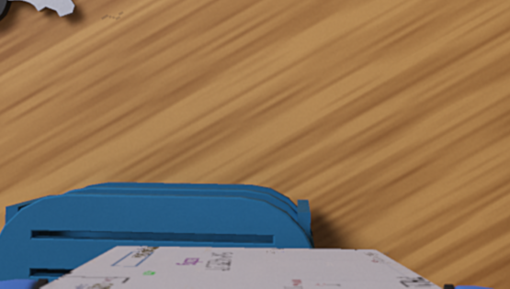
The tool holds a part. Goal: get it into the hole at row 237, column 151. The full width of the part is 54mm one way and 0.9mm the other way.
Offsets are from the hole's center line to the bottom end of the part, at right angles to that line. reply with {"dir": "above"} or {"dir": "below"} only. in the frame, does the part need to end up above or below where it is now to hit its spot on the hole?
{"dir": "above"}
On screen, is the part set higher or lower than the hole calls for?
lower
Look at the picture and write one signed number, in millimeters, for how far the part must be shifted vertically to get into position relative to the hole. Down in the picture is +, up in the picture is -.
-1.1 mm
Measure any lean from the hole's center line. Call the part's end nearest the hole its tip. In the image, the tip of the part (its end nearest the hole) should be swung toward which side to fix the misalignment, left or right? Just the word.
right
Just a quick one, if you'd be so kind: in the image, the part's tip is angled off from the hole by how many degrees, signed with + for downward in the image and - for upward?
+4°
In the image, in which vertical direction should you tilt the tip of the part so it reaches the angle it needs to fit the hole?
Up
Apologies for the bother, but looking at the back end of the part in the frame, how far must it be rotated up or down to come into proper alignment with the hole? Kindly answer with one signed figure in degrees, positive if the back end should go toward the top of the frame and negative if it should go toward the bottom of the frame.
-4°
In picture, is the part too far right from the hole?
Yes
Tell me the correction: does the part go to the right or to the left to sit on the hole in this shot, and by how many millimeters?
To the left, 22.0 millimeters
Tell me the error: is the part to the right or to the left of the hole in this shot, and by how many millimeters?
To the right, 22.0 millimeters
